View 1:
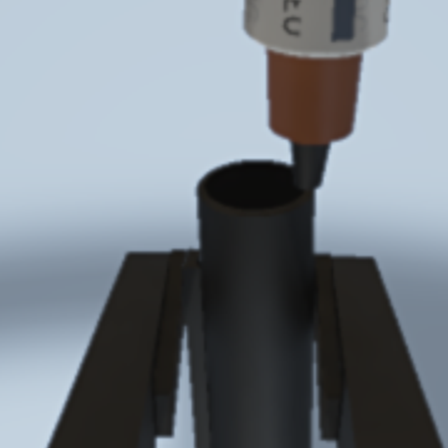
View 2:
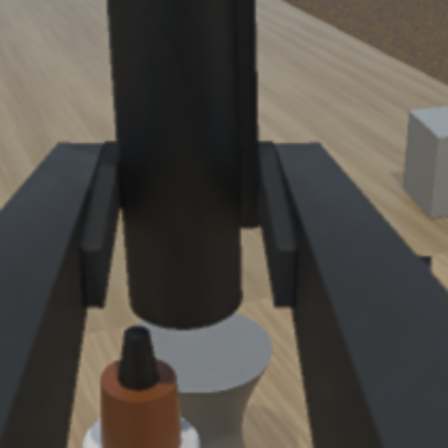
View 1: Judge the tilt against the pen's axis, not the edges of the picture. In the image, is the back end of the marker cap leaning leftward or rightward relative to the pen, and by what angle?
Rightward, 2°
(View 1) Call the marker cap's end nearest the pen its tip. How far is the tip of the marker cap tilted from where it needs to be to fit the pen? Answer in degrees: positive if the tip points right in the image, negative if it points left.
-2°
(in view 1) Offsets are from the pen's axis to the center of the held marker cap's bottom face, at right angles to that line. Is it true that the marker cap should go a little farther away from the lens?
No
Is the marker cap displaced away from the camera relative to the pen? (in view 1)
Yes
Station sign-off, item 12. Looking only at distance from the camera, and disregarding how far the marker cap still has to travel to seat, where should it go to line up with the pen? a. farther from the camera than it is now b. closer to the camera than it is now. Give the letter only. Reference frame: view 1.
b
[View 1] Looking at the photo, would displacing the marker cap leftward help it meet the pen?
No
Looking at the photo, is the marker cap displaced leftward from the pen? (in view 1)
Yes
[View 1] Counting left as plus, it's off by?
6.7 mm
